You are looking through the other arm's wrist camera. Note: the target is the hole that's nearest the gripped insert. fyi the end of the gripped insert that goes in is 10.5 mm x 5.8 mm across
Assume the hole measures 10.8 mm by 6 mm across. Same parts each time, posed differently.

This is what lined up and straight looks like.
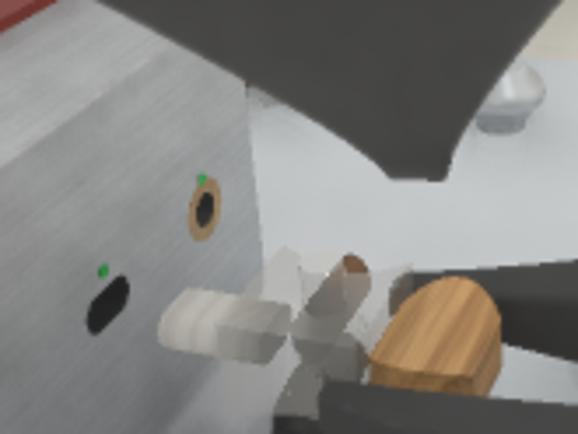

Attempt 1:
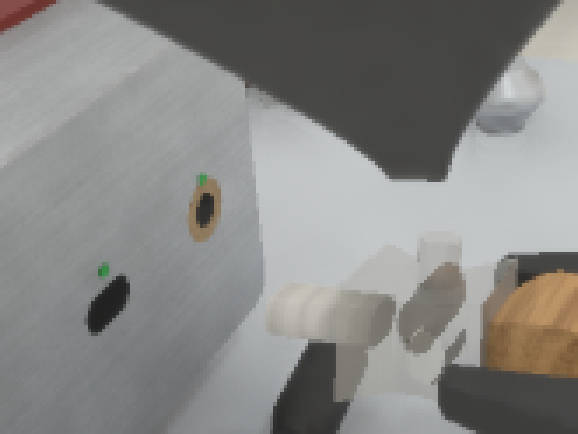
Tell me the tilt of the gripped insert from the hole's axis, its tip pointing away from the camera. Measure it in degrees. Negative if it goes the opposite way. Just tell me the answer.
-2
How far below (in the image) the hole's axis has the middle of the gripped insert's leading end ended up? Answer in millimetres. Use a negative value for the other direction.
-3.7
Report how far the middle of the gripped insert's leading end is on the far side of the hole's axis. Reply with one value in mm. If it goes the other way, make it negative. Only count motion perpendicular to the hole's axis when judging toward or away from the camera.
2.3
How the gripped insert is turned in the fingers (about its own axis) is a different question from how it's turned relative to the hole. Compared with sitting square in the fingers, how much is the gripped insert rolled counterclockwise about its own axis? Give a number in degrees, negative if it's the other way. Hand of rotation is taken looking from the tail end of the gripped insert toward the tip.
-15
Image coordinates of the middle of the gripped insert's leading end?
[279, 307]

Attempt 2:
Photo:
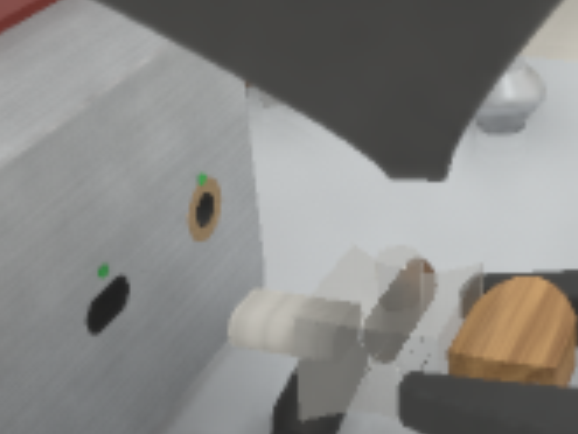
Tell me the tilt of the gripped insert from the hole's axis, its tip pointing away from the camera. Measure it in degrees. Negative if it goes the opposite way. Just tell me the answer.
-1
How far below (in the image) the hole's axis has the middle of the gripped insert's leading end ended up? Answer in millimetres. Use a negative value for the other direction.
-1.7
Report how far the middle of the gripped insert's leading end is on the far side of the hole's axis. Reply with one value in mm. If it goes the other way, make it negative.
0.6
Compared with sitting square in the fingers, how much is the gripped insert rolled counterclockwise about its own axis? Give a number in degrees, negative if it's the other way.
0
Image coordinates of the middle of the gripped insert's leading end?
[245, 316]

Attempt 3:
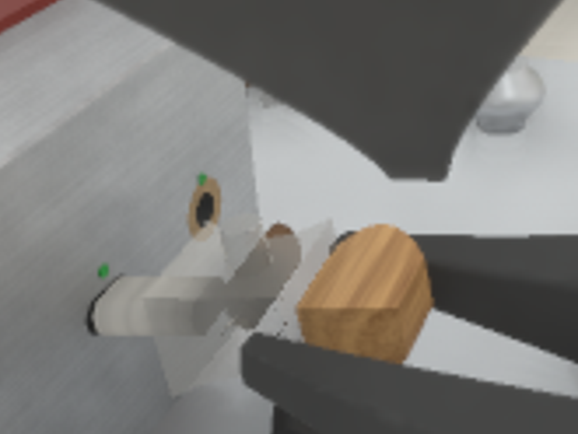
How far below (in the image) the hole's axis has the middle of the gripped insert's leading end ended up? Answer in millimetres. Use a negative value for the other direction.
0.0
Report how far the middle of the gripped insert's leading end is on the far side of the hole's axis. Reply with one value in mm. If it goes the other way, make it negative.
0.0
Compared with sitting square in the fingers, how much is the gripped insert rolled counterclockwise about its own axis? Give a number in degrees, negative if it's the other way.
1
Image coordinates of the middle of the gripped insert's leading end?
[112, 305]

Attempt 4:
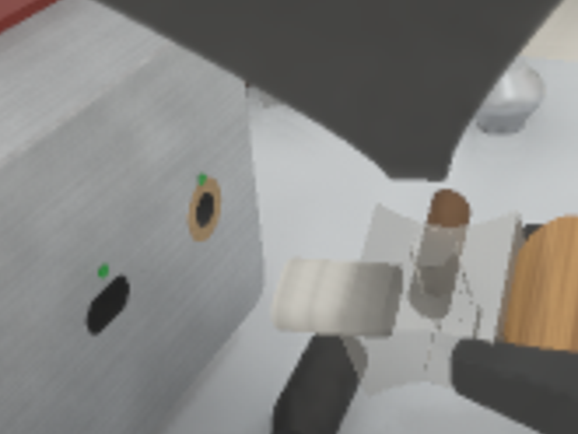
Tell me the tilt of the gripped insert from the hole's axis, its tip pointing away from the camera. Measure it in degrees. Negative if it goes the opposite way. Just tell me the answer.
-2
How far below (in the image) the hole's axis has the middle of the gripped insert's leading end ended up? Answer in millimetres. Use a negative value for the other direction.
-5.6
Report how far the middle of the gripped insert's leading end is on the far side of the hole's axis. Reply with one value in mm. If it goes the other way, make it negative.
-4.6
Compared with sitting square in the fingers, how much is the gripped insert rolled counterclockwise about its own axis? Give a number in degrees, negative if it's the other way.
24
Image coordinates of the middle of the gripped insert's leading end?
[284, 293]

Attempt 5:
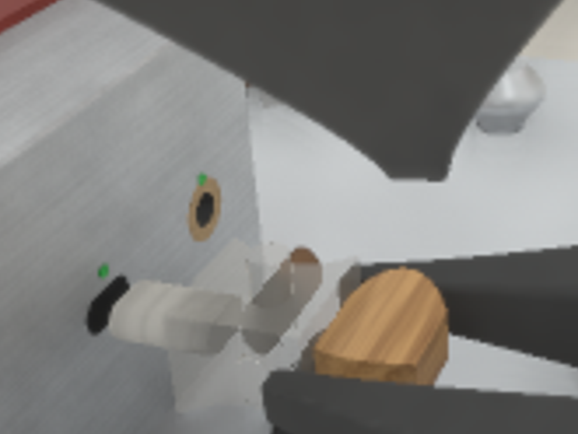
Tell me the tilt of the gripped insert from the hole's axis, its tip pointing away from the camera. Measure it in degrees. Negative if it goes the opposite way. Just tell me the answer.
0
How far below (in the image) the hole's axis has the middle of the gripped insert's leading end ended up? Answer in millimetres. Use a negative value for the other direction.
0.0
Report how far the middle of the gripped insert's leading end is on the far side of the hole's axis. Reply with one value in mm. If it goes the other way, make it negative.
0.0
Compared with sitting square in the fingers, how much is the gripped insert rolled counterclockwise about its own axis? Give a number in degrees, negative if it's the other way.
0
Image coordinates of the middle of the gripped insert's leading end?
[129, 308]

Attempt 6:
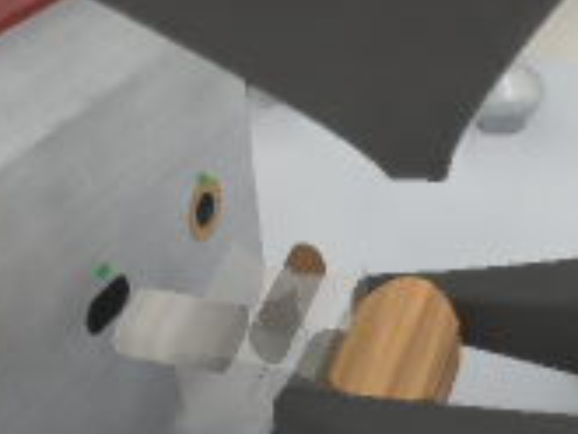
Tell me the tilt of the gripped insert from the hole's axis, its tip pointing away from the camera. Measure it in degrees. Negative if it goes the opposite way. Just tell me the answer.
-4
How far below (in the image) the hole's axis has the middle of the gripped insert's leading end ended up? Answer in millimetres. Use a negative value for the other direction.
1.6
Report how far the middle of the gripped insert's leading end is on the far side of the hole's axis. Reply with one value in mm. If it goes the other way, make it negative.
-2.7
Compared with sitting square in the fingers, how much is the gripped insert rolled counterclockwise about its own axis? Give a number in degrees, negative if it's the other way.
13
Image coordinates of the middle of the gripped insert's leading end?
[131, 320]
